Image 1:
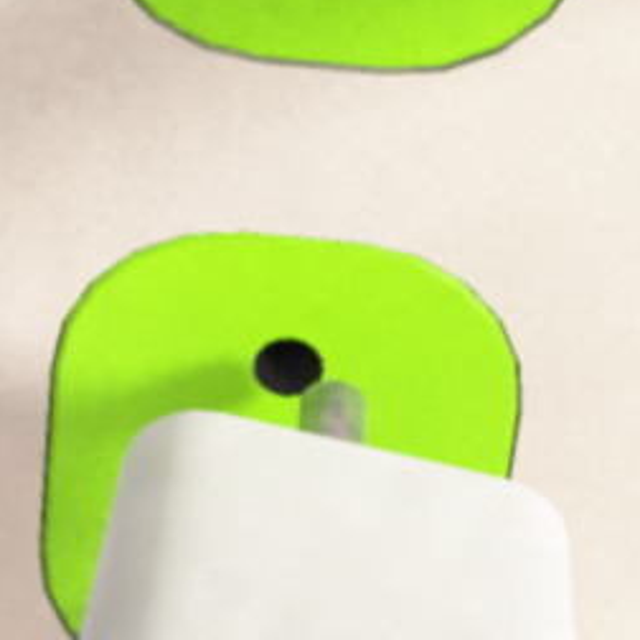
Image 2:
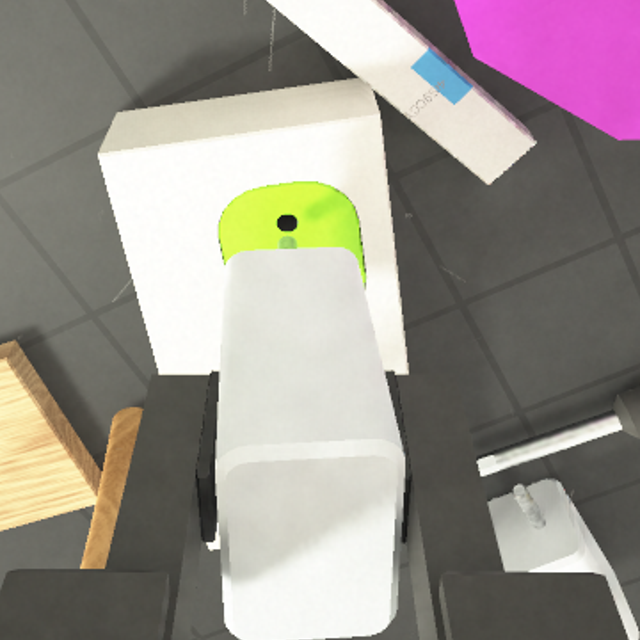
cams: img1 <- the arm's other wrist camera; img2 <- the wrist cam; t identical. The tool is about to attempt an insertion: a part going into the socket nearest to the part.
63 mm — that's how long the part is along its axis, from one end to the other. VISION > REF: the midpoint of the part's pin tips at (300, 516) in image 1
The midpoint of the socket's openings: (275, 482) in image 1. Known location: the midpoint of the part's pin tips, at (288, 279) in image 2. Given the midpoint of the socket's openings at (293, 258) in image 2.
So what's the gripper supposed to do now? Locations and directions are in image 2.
Tilt the part's back end 2.1 deg to the left, pivoting on its tip. Twist it 7.7 deg anticlockwise, as seen from its back end. Move the part 1.4 mm to the right and 1.8 mm nearer to the camera. Then guide it straight in.

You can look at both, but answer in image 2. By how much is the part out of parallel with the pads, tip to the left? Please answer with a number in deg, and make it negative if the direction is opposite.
3.9

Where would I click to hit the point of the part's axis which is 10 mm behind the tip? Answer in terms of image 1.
(291, 621)

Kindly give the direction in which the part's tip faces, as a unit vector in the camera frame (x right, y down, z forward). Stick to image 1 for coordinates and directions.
[0.09, -0.43, 0.90]

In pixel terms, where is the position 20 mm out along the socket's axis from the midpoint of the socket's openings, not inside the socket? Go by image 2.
(296, 319)

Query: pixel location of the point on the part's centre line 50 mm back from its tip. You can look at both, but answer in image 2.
(305, 477)

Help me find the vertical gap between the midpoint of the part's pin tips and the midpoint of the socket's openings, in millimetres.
5.3 mm

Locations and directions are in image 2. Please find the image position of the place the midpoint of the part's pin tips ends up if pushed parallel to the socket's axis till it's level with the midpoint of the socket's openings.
(287, 265)

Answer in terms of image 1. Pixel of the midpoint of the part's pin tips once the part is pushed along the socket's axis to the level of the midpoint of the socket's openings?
(300, 465)
